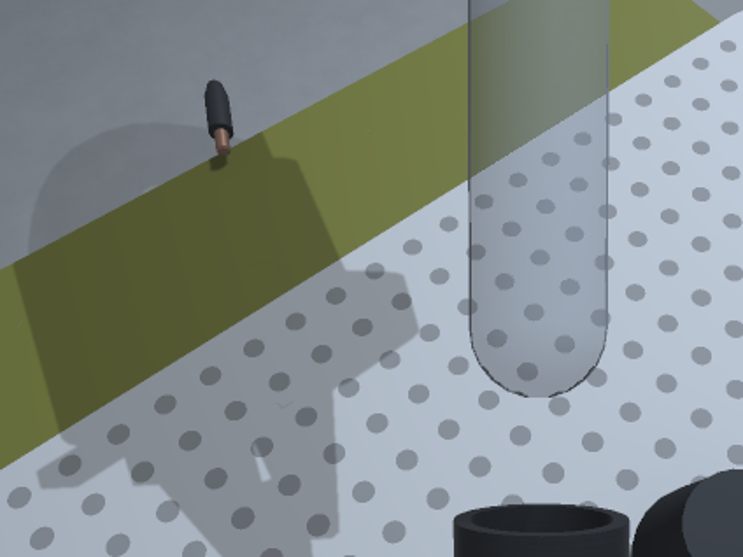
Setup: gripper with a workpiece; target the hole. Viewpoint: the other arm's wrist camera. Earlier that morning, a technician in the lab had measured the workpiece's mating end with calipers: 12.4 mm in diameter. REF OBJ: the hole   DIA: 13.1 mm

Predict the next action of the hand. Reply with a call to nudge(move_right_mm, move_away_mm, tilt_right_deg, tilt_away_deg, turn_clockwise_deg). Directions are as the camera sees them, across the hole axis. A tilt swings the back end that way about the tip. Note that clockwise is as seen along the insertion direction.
nudge(0.3, -0.1, 0, 0, 0)
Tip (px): (538, 397)
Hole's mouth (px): (541, 517)
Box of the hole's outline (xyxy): [469, 505, 613, 532]
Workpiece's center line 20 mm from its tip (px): (538, 172)
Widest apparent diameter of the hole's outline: 145 px
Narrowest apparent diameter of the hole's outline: 27 px
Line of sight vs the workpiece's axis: 89°
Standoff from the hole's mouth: 11 mm
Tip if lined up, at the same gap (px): (541, 397)
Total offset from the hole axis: 0 mm
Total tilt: 0°
